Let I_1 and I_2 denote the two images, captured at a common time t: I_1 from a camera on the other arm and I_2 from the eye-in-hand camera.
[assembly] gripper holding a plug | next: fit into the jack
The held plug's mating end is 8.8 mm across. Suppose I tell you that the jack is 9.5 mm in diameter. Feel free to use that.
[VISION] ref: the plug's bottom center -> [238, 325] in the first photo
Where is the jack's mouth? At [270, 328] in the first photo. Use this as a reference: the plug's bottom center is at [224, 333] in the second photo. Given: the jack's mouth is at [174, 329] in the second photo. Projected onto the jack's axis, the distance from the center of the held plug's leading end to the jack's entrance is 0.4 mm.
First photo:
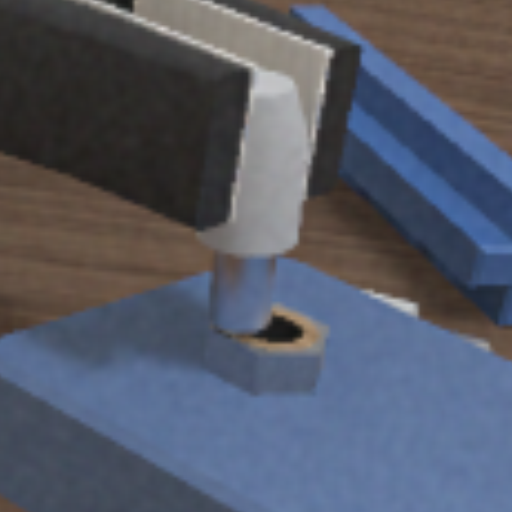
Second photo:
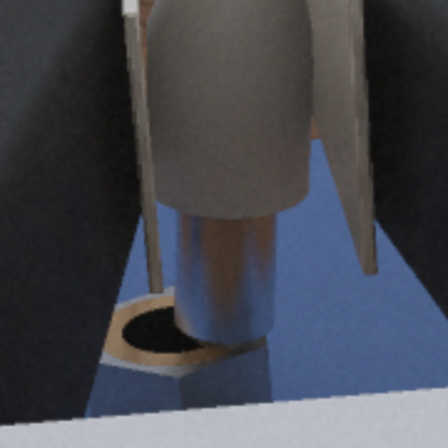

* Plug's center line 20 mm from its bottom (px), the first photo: [250, 192]
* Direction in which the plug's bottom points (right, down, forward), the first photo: [-0.06, 0.82, 0.57]
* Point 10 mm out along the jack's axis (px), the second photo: [165, 225]
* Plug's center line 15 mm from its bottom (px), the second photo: [227, 174]
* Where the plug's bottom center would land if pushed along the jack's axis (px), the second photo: [224, 337]
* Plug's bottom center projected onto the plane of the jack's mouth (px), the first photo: [237, 328]
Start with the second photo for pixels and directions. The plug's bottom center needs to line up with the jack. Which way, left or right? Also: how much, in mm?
4.3 mm left
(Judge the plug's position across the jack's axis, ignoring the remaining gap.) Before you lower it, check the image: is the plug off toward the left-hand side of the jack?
No
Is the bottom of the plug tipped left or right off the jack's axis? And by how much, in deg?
5 deg left
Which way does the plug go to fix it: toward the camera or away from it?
Away from the camera, 2.4 mm.
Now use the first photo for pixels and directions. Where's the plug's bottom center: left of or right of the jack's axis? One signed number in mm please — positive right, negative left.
-4.5
